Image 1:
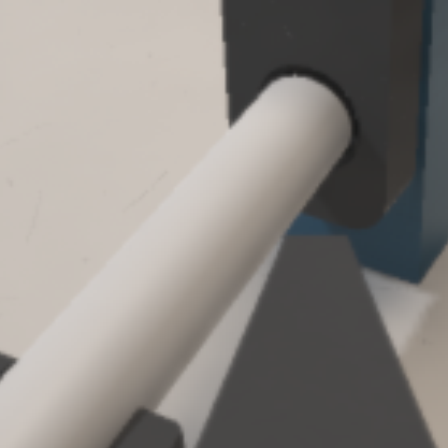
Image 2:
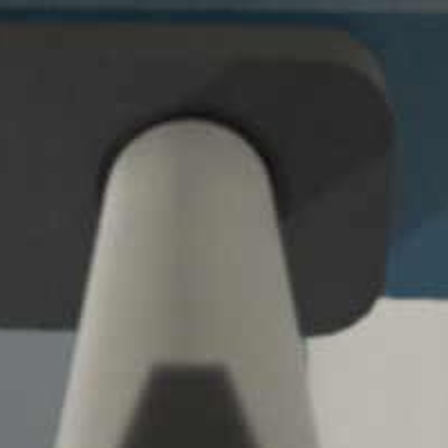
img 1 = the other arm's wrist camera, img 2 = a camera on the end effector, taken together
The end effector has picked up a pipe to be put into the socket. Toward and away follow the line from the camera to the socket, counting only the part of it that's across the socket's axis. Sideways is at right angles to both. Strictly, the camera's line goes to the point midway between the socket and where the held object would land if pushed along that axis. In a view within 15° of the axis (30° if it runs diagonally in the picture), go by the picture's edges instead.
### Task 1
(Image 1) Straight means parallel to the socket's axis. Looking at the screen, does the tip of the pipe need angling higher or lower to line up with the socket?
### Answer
Lower
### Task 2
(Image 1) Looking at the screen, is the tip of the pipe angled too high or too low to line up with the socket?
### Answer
Too high
